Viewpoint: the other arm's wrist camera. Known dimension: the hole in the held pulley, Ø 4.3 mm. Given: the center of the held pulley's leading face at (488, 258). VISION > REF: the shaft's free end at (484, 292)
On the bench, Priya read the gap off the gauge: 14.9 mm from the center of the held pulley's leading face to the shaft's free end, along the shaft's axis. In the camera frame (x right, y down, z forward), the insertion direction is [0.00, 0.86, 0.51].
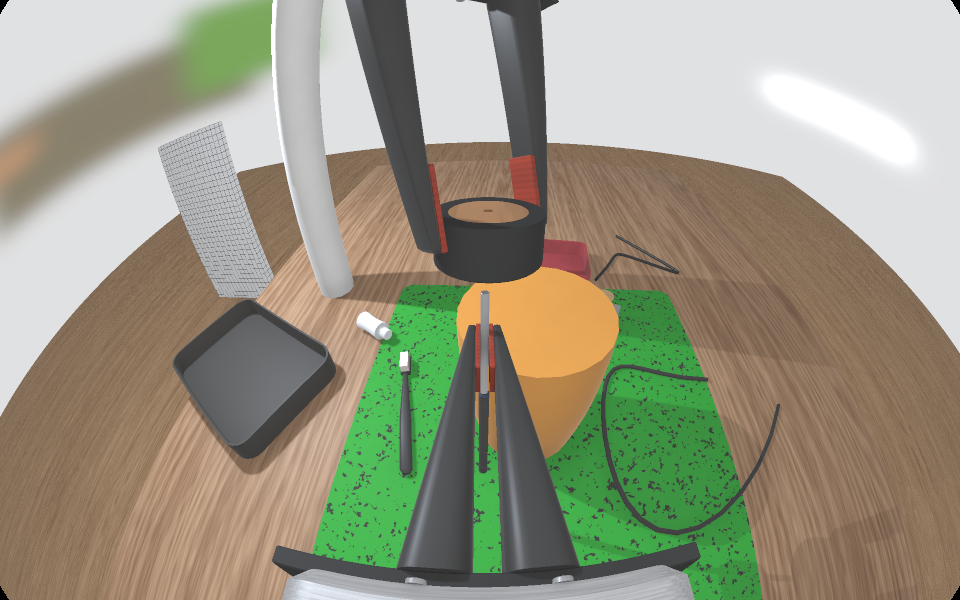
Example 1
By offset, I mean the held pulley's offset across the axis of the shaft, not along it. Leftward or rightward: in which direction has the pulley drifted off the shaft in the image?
Rightward
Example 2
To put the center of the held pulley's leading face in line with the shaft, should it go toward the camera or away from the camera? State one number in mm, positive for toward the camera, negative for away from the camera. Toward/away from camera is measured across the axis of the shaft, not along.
3.3
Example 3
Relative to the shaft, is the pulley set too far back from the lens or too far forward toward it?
Too far back from the lens, 3.3 mm.
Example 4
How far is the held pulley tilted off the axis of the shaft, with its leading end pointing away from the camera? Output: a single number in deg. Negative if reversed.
0
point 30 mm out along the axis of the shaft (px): (485, 228)
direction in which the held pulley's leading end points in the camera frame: [0.01, 0.86, 0.51]
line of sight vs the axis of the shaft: 61°
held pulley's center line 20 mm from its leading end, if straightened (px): (488, 214)
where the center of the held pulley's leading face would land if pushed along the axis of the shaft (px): (487, 288)
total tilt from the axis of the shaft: 0°
